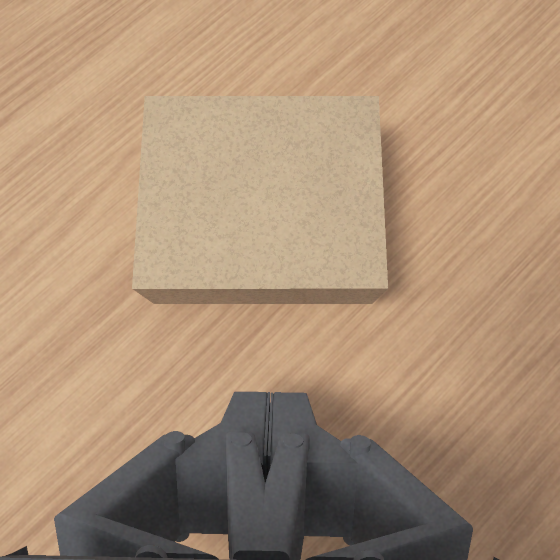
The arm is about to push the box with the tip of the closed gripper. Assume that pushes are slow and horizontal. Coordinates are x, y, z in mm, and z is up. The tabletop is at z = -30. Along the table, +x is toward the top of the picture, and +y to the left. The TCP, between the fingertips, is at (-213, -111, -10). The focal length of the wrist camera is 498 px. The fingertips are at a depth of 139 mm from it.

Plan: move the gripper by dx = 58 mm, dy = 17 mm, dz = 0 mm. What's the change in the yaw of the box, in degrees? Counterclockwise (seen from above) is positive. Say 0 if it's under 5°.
-11
